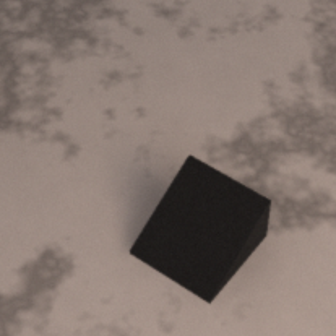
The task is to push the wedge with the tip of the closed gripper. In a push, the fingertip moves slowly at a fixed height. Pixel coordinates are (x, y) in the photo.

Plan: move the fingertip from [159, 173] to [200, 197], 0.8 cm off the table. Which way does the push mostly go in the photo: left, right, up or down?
right

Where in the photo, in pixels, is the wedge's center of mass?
[207, 223]

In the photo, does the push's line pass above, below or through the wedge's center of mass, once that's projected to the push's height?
Above it

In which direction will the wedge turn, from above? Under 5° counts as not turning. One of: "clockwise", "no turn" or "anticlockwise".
clockwise
